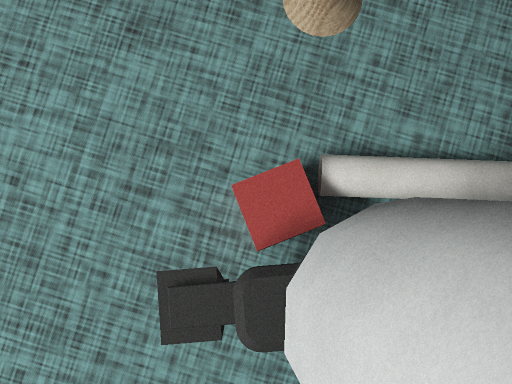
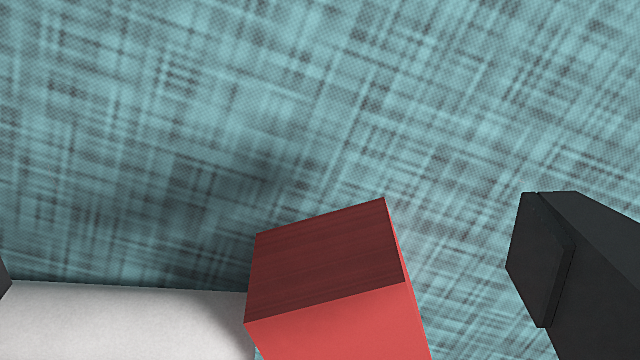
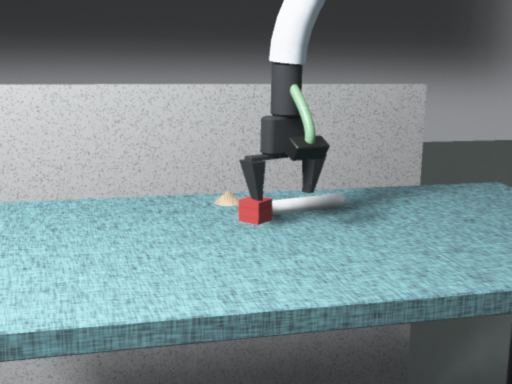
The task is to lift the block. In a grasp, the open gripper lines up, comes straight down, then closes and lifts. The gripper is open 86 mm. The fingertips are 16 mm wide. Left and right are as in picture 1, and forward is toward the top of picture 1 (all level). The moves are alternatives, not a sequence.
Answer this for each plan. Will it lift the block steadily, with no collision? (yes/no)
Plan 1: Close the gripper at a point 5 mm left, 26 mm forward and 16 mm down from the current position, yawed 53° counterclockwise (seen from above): no
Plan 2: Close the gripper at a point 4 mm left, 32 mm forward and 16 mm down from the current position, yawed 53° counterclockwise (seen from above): no
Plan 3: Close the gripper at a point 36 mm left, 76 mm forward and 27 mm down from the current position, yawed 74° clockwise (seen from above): no
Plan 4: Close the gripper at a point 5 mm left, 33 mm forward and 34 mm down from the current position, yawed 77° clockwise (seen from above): yes
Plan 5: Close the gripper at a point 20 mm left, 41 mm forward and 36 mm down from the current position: no
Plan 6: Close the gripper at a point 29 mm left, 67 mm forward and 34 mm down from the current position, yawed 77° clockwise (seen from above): no
